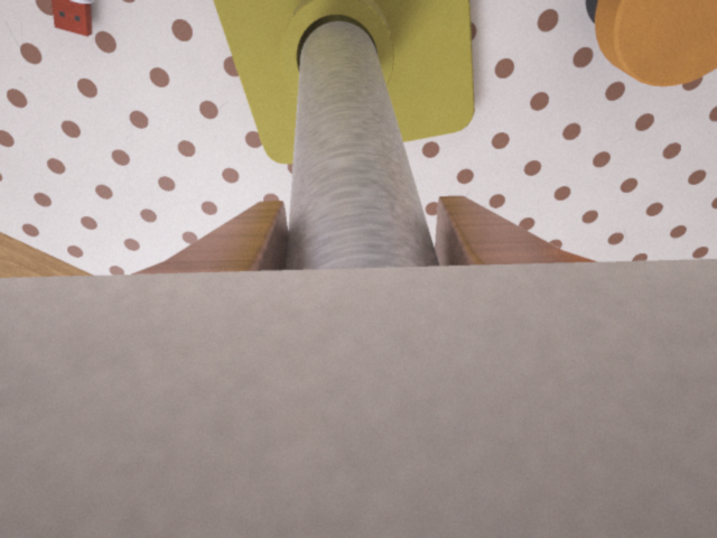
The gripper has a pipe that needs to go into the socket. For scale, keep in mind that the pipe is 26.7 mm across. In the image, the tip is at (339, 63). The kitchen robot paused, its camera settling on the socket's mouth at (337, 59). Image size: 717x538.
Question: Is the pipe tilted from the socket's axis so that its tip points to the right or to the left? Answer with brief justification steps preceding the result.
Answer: Tip at (339, 63)
50 mm back along its center line: (346, 127)
If it were straight, that would be at (334, 115)
The difference has a component of 11.1 px to the right
At about 3.78 px/mm, that's 11.1 / 3.78 = 2.9 mm
Its rear end leans asin(2.9 / 50) = 3° that way, so its tip points to the left
Final answer: Left

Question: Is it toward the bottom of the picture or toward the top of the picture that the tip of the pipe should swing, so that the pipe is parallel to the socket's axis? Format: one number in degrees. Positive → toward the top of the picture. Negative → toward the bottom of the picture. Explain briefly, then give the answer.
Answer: Tip at (339, 63)
50 mm back along its center line: (346, 127)
If it were straight, that would be at (334, 115)
The difference has a component of 12.2 px toward the bottom of the picture
At about 3.71 px/mm, that's 12.2 / 3.71 = 3.3 mm
Its rear end leans asin(3.3 / 50) = 4° that way, so its tip points toward the top of the picture
Final answer: -4
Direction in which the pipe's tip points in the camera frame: [-0.07, -0.67, 0.74]

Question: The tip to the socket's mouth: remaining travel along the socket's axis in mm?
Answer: Hard to tell from nearly end-on: probably 0 to 14 mm. A side view would help.
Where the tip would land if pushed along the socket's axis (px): (339, 62)
